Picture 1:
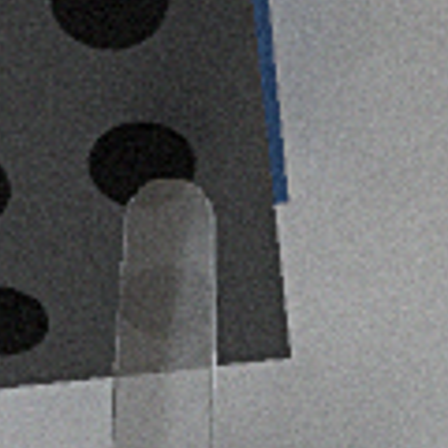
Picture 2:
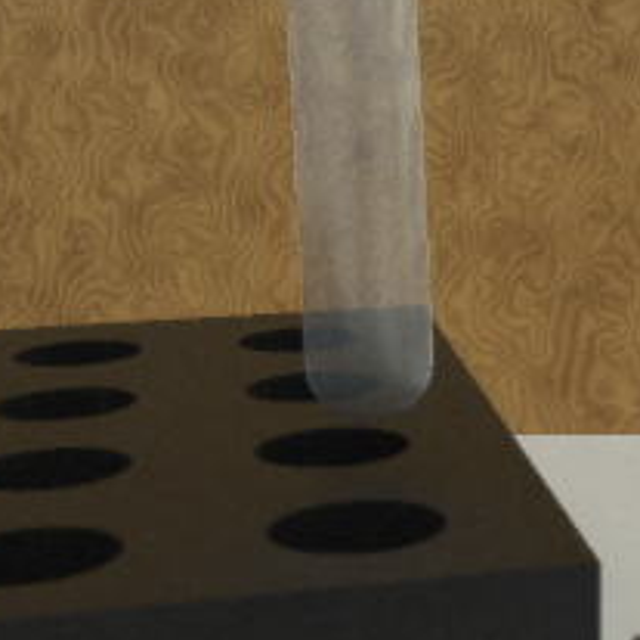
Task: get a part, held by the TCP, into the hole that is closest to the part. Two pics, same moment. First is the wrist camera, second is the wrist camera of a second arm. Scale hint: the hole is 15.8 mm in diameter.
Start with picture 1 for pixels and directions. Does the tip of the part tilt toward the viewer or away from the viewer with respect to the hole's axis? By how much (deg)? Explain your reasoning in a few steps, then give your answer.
If it were straight, the part would be seen about 38° from end-on
It's seen about 39° from end-on
Its back end leans 39 - 38 = 1° away from the viewer, so its tip points toward the viewer
Answer: toward, 1°
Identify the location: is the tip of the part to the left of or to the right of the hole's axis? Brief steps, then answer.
Tip at x=171, y=195, hole at x=141, y=165
Gap along the axis ≈ 3.3 mm
Pushed straight in, it lands at x=170, y=181
Its miss has a component of 28.7 px to the right
Scale that way ≈ 6.85 px/mm
Offset = 28.7 / 6.85 = 4.2 mm
Answer: right
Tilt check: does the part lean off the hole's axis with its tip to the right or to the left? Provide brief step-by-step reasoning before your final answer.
Tip at x=171, y=195
30 mm back along its center line: x=165, y=343
If it were straight, that would be at x=173, y=340
The difference has a component of 8.0 px to the left
At about 7.82 px/mm, that's 8.0 / 7.82 = 1.0 mm
Its back end leans asin(1.0 / 30) = 2° that way, so its tip points to the right
Answer: right
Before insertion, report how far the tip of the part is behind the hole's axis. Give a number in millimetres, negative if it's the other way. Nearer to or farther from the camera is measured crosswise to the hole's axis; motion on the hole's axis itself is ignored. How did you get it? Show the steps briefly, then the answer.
Picture 1: tip at x=171, y=195, hole at x=141, y=165
Picture 2: tip at x=372, y=420, hole at x=332, y=446
Let g be the gap along the axis, d the offset away from picture 1's camera, and s the offset to the right in picture 1
s ≈ 4.2 mm
In picture 1 it looks 4.2 mm out along the axis: 0.6 g + 0.8 d - 0.01 s = 4.2
In picture 2 it looks 2.4 mm out along the axis: 0.97 g - 0.25 d - 0.02 s = 2.4
Solving: g = 3.3 mm, d = 2.8 mm
Answer: 2.8
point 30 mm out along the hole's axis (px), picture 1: x=140, y=306
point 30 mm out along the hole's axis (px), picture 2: x=328, y=153
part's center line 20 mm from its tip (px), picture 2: x=362, y=223
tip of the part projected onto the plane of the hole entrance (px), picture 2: x=373, y=452
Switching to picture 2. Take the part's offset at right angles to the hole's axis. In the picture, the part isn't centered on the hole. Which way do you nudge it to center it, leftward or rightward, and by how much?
Leftward, 4.0 mm
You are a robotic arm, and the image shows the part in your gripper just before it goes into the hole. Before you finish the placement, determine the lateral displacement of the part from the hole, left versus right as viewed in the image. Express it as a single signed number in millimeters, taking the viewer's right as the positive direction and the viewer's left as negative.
+4.0 mm
